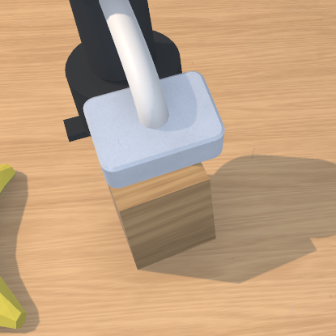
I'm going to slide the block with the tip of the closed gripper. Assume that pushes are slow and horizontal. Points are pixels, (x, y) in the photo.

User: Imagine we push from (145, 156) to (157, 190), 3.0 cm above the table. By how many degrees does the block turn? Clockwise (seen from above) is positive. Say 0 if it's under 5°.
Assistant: 0
